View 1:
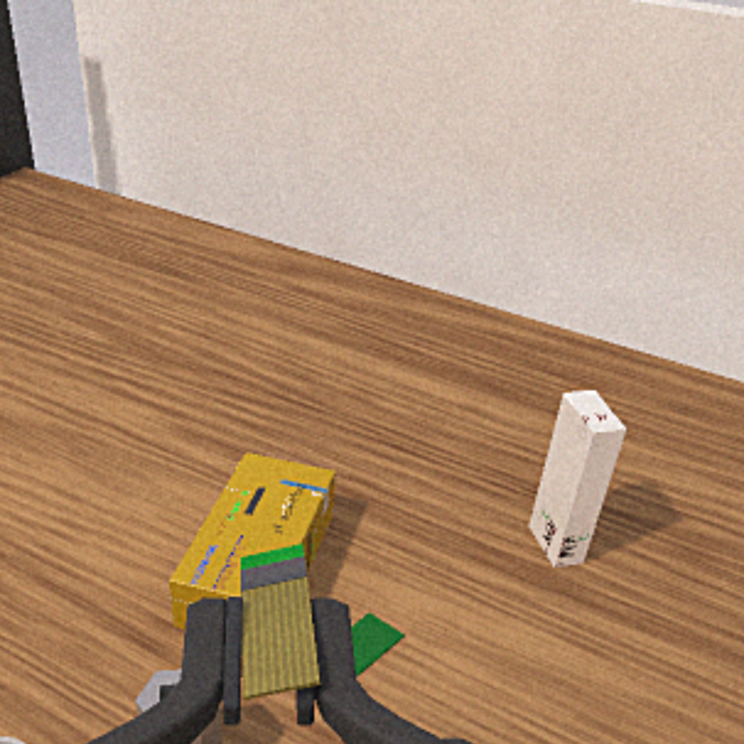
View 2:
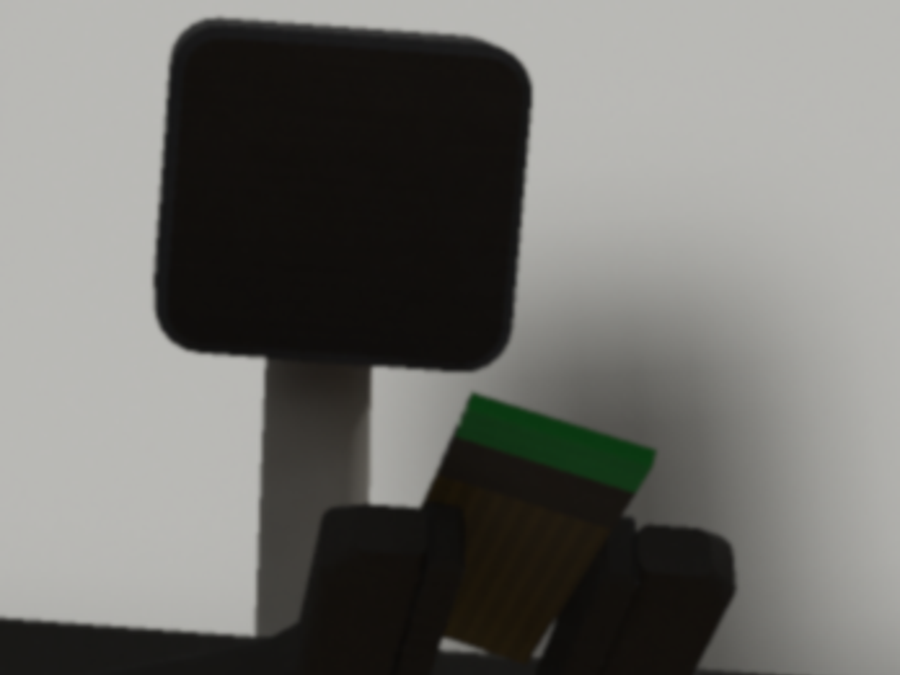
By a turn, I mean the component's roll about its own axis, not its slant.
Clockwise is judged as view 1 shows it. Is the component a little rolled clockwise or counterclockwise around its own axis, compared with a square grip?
Counterclockwise

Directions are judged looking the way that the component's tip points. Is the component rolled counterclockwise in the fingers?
Yes

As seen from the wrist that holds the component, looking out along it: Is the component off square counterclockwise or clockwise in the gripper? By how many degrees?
14 degrees counterclockwise
